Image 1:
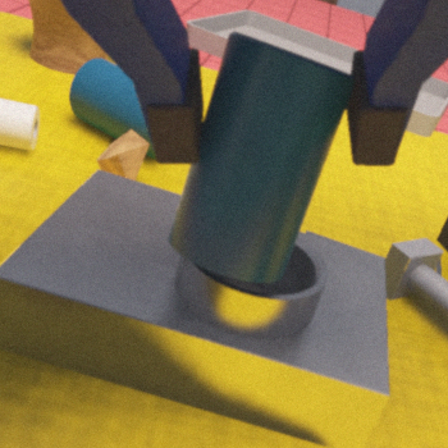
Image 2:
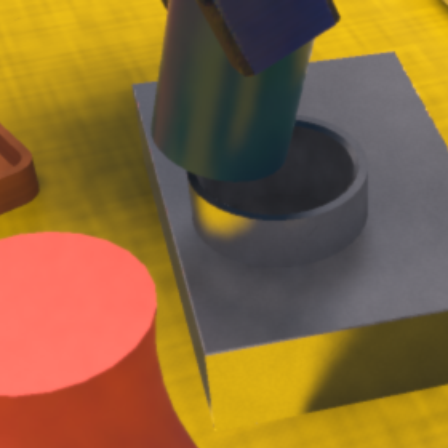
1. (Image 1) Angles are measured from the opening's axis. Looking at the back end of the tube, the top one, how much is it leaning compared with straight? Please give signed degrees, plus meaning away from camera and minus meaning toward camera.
+13°
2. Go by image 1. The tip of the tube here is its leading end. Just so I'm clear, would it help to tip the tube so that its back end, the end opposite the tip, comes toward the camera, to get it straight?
Yes
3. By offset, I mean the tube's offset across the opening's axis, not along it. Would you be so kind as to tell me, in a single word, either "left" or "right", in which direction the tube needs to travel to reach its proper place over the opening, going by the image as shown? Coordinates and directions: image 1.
right
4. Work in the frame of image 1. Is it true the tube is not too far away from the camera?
Yes
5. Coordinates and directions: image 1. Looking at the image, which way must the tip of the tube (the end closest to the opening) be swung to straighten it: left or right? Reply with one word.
right
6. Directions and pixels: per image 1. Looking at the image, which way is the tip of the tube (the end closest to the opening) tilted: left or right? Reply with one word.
left
